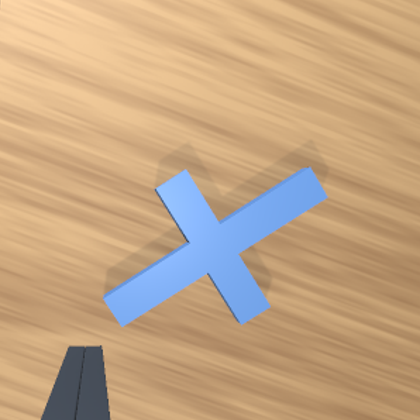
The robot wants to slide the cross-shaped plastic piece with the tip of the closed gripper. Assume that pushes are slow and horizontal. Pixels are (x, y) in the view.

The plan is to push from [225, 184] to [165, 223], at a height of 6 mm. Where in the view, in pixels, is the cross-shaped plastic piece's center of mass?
[212, 247]

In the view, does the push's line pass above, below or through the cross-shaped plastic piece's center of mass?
Above it

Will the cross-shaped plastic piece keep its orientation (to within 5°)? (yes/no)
no
